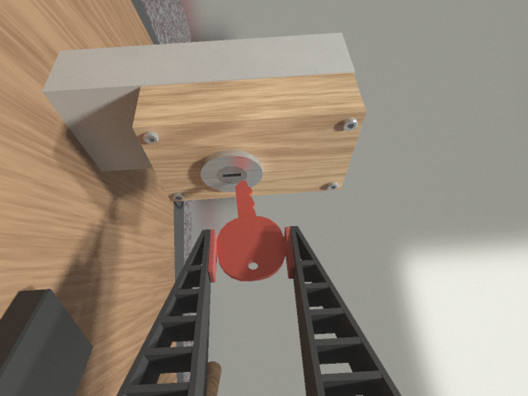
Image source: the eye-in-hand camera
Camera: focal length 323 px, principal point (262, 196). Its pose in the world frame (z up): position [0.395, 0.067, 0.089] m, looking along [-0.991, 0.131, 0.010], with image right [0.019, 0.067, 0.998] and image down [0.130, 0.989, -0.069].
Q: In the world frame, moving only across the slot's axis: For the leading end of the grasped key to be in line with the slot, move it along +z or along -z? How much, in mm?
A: 5.2 mm -z
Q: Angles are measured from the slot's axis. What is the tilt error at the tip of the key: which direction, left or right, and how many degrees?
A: Left, 3°
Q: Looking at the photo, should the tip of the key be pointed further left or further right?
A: It should be pointed further right.
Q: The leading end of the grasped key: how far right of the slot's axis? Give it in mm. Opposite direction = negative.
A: 5.3
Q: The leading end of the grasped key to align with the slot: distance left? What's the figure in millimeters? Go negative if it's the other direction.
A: 5.3
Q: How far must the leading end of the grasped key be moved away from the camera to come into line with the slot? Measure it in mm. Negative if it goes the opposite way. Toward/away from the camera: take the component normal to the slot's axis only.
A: -1.0
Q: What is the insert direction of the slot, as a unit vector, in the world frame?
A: [-0.64, -0.77, 0.00]
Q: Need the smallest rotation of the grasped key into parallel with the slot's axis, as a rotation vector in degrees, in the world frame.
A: [-3, 2, 2]
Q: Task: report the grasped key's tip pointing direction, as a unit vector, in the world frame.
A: [-0.66, -0.75, -0.06]
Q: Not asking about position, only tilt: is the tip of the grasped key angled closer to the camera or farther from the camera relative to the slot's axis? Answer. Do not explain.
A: Farther
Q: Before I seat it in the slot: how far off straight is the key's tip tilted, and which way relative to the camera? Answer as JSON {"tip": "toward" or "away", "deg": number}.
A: {"tip": "away", "deg": 2}
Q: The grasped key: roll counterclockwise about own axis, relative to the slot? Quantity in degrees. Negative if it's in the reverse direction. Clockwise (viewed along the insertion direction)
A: -3
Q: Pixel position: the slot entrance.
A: (231, 175)
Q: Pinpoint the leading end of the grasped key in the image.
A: (243, 181)
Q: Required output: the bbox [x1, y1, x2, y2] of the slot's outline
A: [222, 173, 241, 177]
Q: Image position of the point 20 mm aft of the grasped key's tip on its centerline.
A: (247, 218)
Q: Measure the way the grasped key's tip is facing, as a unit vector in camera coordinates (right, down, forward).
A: [-0.12, -0.82, 0.56]
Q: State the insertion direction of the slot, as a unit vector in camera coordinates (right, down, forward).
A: [-0.06, -0.85, 0.53]
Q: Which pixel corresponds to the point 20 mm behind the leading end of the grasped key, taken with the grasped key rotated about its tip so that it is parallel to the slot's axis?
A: (245, 219)
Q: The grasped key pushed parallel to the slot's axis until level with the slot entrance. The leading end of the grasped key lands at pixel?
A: (243, 176)
